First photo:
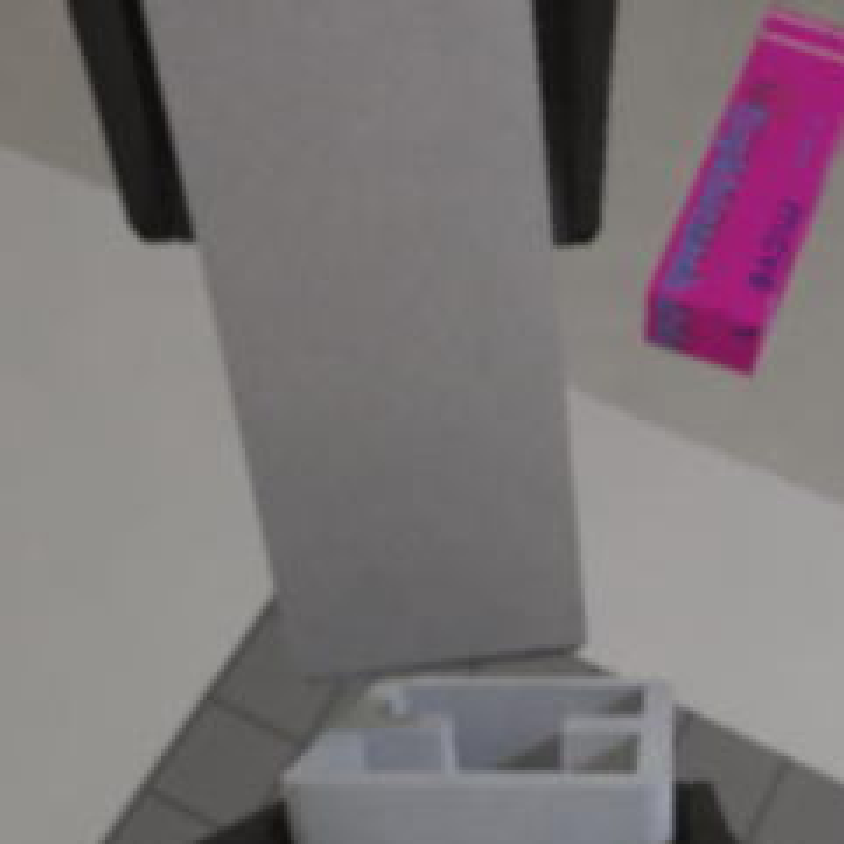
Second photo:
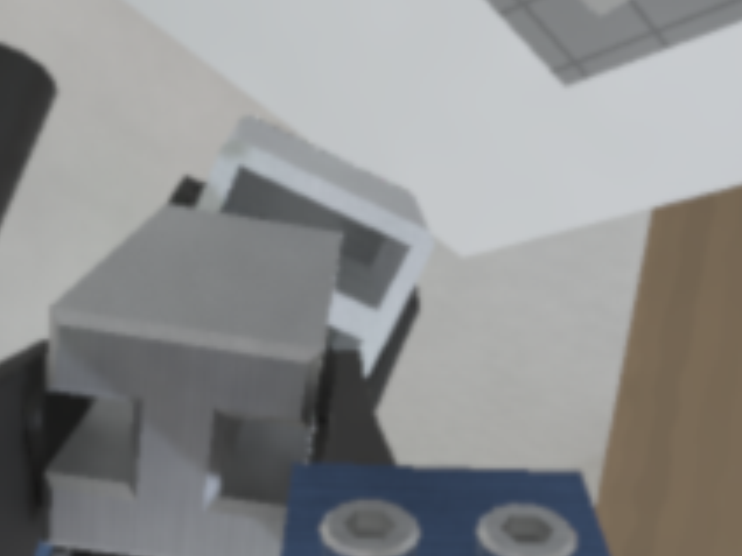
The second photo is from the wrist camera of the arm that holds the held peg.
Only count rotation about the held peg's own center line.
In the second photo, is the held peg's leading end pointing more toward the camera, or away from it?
away
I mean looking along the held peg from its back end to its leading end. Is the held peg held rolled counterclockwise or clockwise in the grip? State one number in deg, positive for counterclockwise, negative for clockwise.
-7
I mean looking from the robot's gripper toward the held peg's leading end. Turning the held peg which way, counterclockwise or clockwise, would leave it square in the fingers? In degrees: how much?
counterclockwise, 7°
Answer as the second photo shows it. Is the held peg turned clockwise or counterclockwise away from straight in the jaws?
clockwise
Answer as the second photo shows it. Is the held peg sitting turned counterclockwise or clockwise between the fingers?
clockwise
